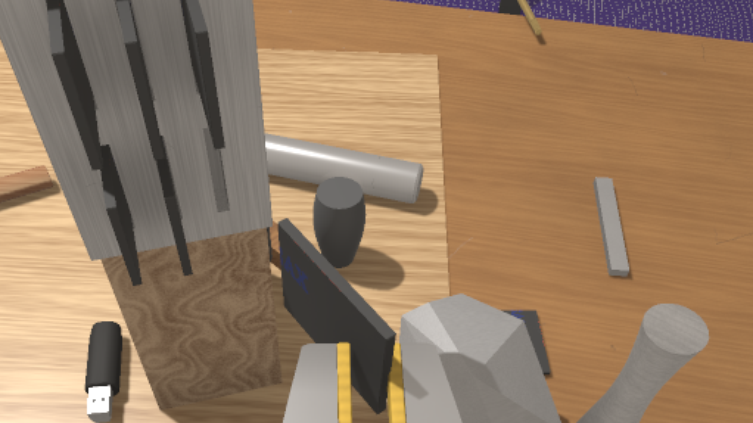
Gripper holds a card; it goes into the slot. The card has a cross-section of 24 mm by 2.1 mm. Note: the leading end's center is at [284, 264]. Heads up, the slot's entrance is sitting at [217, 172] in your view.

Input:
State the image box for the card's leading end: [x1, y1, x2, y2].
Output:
[276, 217, 291, 305]

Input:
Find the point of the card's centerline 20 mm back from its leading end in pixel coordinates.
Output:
[345, 332]

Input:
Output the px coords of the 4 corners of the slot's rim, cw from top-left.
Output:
[202, 128], [216, 126], [229, 210], [217, 212]

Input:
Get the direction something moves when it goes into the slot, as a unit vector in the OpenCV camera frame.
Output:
[-0.26, -0.81, 0.53]

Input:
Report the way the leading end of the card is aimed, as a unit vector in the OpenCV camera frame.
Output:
[-0.58, -0.68, 0.44]

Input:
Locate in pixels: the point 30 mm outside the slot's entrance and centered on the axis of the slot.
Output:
[242, 264]

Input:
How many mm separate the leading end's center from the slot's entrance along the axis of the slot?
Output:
41.3 mm

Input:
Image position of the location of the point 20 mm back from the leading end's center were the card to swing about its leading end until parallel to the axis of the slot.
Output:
[310, 345]

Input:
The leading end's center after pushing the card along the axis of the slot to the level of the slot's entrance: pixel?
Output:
[243, 131]

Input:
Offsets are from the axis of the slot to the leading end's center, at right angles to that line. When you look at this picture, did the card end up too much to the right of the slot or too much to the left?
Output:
right

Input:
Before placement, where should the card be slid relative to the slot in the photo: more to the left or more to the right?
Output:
It should be slid more to the left.

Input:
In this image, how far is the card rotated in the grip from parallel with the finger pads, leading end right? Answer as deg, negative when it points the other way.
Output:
-35

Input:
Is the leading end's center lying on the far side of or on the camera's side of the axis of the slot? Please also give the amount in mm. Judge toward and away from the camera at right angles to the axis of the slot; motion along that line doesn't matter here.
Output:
9.1 mm to the camera's side

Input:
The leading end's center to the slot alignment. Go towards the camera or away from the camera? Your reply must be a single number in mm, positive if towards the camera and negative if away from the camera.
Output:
-9.1

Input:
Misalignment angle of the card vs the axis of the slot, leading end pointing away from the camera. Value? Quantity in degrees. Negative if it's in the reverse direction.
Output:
-3

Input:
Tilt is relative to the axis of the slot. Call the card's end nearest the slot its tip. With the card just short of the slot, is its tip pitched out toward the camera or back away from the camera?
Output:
Out toward the camera

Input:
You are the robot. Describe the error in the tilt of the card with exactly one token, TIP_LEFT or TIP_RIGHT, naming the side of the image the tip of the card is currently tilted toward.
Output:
TIP_LEFT

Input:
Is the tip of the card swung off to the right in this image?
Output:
No.
